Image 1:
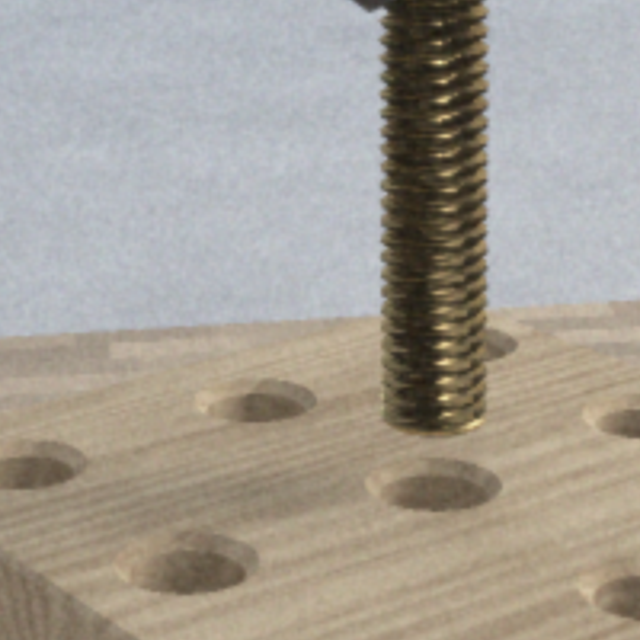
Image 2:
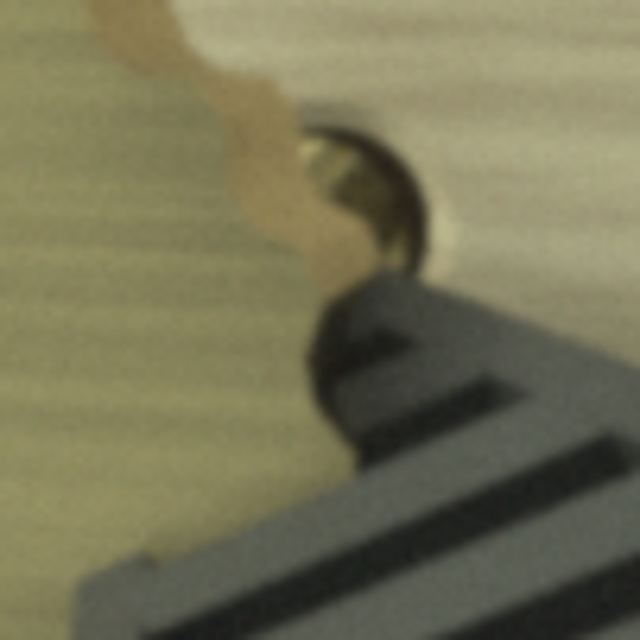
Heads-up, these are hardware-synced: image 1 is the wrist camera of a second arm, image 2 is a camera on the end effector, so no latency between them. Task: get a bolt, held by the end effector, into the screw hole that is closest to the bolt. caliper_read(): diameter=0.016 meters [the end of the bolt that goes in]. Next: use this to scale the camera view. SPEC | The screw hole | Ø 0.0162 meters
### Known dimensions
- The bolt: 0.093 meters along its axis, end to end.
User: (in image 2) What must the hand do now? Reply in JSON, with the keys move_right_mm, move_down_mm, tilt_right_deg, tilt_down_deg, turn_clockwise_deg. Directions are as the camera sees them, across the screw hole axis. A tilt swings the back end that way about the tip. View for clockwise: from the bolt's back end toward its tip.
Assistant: {"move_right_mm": 0.1, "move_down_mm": 0.0, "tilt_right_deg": 0, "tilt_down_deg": 0, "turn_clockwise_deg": 0}
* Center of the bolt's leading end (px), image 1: x=433, y=419
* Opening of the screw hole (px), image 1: x=433, y=483
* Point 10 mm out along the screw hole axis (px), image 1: x=433, y=420
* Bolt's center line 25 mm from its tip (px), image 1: x=433, y=256
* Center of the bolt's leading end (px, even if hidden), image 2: x=298, y=241
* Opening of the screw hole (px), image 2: x=323, y=230
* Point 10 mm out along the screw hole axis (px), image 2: x=299, y=241
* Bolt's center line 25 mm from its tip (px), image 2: x=224, y=274
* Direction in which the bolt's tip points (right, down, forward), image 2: [0.30, -0.07, 0.95]
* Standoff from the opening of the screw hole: 10.2 mm
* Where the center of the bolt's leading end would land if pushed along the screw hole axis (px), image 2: x=322, y=230
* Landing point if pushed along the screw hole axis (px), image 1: x=433, y=483
